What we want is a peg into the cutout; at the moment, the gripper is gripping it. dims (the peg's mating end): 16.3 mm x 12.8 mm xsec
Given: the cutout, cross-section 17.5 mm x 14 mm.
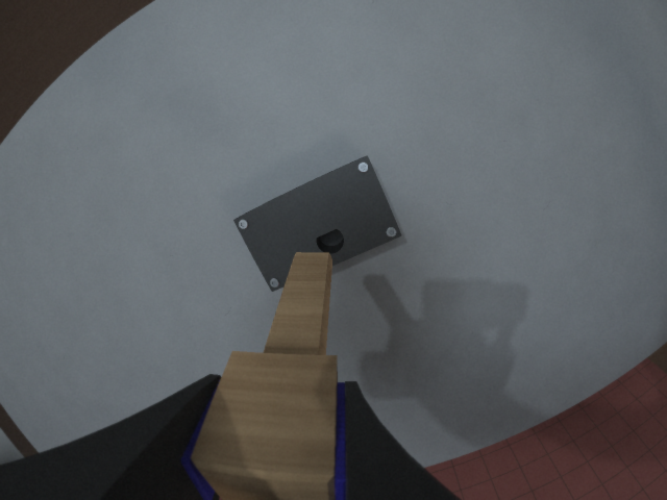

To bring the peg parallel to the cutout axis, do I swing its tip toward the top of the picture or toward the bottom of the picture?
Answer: down
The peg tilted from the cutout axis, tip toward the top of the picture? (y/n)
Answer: yes
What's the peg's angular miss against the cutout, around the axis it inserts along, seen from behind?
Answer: 24 degrees clockwise
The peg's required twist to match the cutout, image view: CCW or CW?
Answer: CCW
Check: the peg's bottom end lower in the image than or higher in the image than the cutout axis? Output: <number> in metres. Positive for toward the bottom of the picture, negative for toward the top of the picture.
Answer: -0.009
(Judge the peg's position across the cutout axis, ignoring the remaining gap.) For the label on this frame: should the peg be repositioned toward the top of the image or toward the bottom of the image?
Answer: Bottom
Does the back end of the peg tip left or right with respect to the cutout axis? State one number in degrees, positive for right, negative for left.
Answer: 0
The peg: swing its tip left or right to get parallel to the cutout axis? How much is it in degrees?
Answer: 0°
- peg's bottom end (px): (312, 262)
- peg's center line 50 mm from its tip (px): (297, 342)
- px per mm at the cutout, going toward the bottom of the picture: 1.5
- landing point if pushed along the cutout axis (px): (322, 227)
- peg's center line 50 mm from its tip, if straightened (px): (296, 322)
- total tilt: 8°
